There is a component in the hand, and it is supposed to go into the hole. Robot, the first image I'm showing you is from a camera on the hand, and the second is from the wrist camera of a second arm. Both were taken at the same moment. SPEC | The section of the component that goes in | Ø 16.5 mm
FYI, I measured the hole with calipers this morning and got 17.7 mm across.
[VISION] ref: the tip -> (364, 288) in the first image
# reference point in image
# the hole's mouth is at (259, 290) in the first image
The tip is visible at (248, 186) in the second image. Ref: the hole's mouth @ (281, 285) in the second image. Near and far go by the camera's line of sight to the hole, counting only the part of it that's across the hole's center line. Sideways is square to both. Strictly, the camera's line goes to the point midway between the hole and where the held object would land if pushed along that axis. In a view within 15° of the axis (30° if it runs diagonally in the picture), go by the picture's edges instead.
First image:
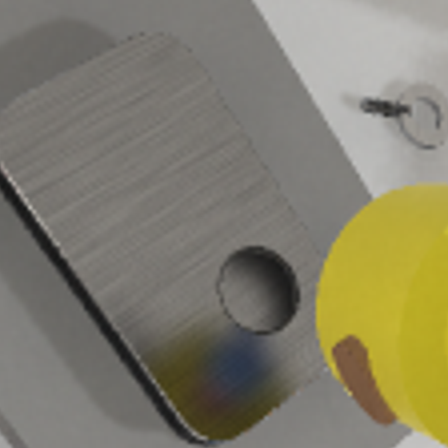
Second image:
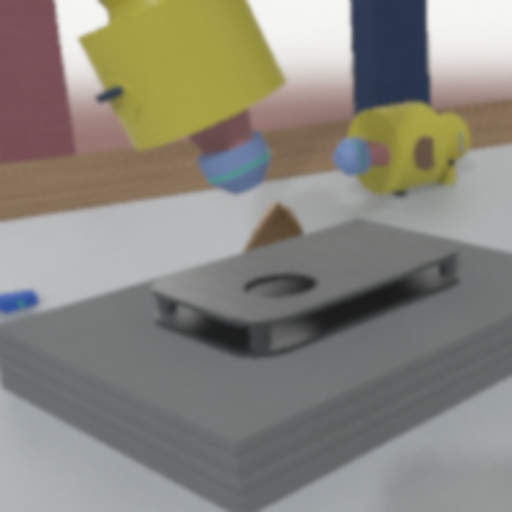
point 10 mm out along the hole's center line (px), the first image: (277, 278)
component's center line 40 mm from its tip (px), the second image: (172, 35)
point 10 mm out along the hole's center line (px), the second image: (278, 248)
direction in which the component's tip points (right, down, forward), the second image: [0.37, 0.87, 0.32]
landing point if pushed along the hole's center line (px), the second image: (258, 299)
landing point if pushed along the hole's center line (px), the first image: (300, 322)
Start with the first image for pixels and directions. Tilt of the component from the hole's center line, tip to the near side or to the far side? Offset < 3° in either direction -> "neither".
far side
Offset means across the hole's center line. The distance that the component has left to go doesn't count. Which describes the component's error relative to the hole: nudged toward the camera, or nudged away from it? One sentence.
It's nudged away from the camera.
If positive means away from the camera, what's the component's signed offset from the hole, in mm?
+5.2 mm
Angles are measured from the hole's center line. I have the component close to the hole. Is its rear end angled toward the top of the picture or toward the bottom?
Bottom
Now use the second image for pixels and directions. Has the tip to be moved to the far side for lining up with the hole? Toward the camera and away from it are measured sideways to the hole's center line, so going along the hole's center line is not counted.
yes
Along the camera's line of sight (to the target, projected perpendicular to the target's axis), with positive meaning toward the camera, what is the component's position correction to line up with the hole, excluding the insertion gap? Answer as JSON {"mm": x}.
{"mm": -9.9}
